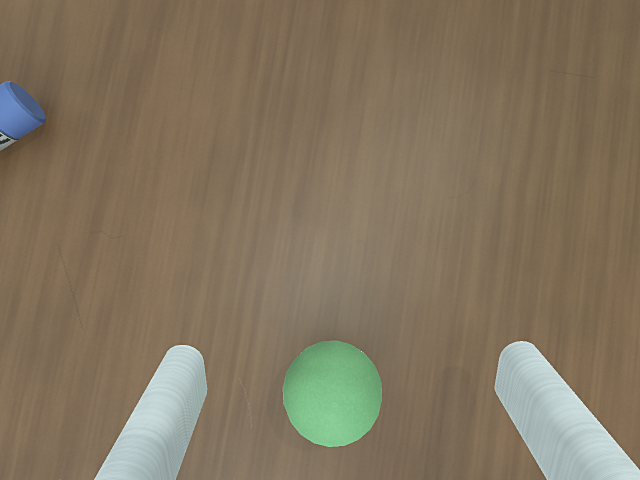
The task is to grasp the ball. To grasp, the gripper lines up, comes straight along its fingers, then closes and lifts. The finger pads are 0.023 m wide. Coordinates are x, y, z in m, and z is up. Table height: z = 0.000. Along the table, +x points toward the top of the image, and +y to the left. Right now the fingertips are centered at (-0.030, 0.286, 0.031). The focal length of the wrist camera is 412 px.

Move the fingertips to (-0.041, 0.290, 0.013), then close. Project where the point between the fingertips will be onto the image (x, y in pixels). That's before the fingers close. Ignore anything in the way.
(335, 391)

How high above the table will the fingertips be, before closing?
0.013 m

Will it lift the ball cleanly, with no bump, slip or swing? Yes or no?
Yes
